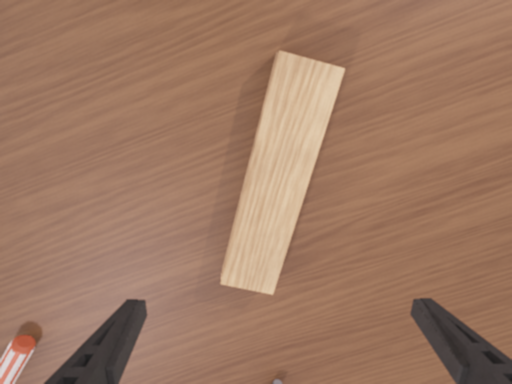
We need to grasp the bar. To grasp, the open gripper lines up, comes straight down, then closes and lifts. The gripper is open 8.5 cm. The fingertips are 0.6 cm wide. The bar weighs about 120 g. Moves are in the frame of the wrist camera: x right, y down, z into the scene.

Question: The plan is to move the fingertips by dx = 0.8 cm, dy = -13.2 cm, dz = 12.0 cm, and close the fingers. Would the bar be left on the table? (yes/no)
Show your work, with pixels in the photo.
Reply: Open fingertips: (216, 51) and (341, 53)
Their height above the table: 0.9 cm
Way in: clear.
The fingers overlap it by 1.6 cm from their tips.
They only catch its edge, so the first finger pushes it aside.
Answer: yes
